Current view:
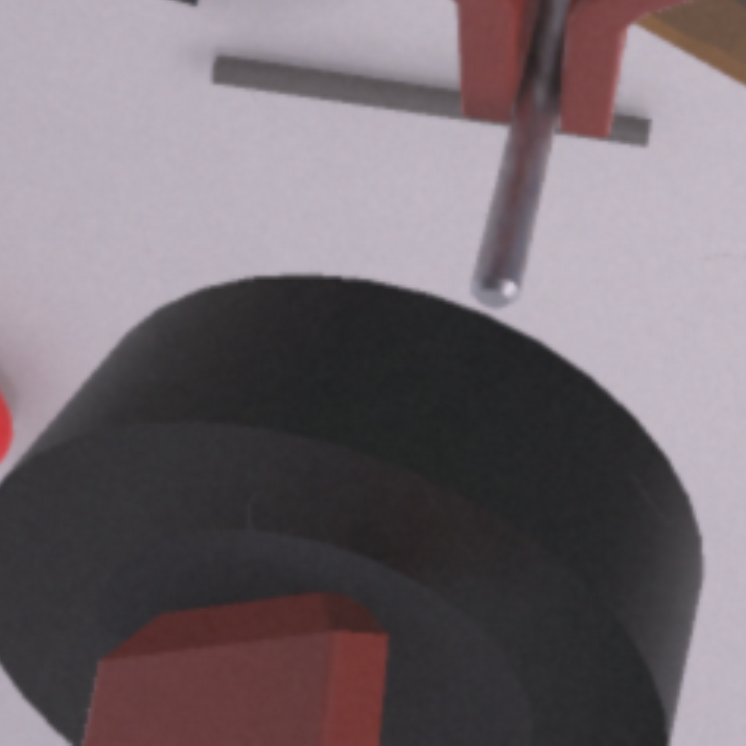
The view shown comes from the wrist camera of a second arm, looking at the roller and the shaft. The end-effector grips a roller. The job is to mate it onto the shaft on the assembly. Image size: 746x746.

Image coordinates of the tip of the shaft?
(493, 299)
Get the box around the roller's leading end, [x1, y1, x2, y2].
[98, 264, 704, 705]
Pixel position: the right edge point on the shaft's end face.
(509, 302)
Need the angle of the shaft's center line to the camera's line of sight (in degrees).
59
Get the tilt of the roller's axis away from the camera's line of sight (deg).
56
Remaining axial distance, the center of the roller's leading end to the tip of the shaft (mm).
15.8 mm
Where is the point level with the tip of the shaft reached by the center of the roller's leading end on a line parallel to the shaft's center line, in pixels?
(453, 292)
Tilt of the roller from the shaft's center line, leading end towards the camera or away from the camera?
Away
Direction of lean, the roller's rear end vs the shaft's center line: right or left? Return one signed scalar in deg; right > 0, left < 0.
-10
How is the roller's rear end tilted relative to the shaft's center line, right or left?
Left
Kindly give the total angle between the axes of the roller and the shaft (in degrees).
16
